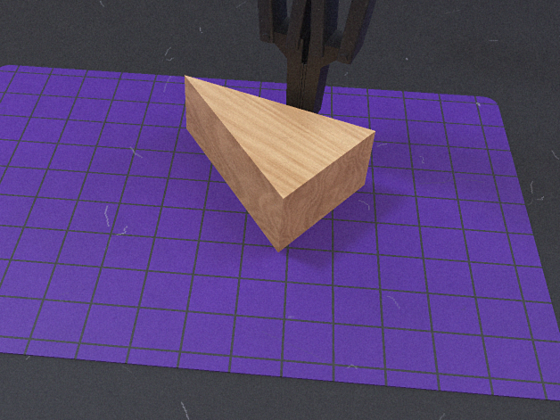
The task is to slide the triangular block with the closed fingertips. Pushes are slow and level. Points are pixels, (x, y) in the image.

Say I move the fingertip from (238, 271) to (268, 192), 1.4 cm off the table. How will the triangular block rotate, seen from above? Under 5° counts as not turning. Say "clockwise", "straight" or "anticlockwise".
anticlockwise
